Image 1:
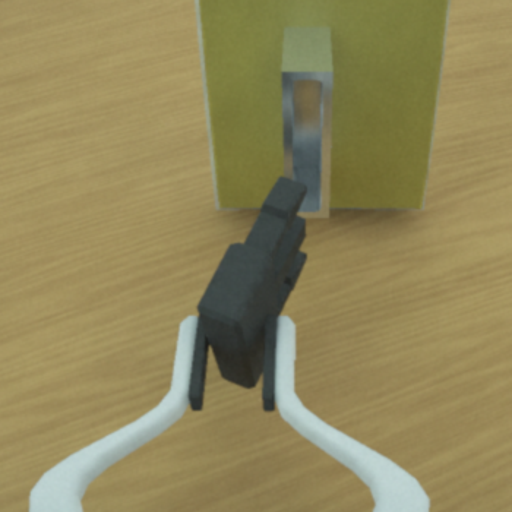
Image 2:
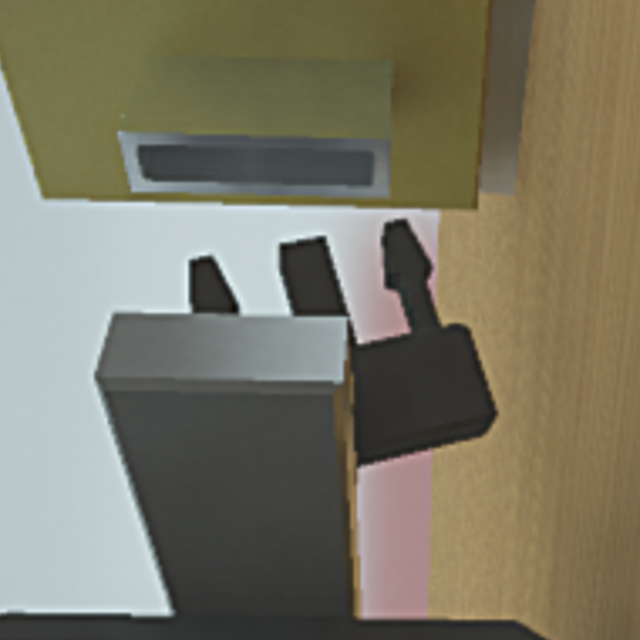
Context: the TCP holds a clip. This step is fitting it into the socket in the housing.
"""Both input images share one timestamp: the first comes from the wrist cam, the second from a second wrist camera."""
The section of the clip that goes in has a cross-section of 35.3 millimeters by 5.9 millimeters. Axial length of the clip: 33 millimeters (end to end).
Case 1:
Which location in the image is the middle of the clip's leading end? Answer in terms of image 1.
x=294, y=221
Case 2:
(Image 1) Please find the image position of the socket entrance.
x=307, y=150
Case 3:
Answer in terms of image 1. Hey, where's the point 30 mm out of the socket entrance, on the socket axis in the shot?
x=307, y=239
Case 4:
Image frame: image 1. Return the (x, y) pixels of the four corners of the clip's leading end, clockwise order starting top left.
x=279, y=175, x=306, y=184, x=307, y=260, x=284, y=251
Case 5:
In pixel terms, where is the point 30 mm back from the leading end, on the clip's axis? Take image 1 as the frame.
x=233, y=342
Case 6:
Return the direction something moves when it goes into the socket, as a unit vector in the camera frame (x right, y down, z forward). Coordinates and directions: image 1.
[0.00, -0.76, 0.65]
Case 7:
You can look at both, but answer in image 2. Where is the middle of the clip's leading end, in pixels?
x=300, y=247
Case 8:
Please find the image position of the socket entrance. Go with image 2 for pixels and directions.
x=257, y=165
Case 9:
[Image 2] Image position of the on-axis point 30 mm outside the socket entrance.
x=231, y=298
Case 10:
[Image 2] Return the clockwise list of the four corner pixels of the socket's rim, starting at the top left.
x=134, y=144, x=375, y=150, x=376, y=186, x=142, y=180
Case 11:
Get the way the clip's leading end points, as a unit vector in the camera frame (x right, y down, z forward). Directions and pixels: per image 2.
[-0.29, -0.92, 0.26]
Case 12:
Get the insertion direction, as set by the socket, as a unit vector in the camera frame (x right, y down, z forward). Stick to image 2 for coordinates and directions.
[0.00, -0.76, 0.65]
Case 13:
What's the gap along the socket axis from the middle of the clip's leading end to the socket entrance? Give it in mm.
16 mm
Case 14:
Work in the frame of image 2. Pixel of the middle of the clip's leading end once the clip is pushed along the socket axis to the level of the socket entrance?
x=309, y=182
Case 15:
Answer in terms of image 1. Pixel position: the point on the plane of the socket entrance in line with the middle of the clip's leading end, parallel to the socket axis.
x=295, y=177
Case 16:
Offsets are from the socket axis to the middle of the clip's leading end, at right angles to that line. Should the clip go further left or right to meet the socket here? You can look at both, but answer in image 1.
right
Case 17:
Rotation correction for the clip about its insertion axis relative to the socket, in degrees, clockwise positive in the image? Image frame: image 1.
-4
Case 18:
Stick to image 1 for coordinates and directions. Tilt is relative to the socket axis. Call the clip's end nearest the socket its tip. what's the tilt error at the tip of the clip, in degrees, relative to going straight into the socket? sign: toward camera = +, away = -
+19°
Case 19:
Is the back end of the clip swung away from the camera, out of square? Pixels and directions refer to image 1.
Yes
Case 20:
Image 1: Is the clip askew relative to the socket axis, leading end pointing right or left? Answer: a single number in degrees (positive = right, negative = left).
23
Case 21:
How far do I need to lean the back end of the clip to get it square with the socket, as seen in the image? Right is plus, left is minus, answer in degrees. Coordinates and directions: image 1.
23°
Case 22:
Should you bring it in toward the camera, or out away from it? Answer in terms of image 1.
In toward the camera
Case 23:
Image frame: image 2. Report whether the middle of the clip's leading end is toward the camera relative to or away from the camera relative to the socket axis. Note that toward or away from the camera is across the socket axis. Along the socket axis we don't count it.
away
